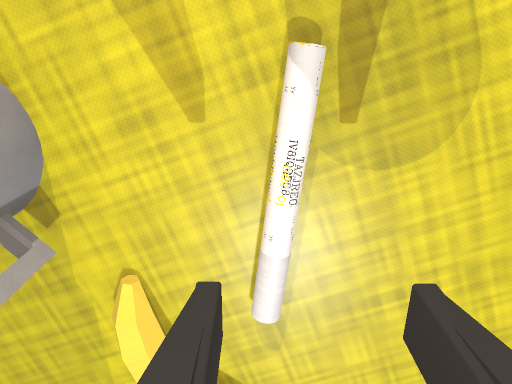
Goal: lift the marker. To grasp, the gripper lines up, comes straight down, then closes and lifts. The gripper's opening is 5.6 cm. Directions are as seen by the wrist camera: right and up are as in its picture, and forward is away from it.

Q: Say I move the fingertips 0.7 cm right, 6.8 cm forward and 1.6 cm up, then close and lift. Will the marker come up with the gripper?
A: No
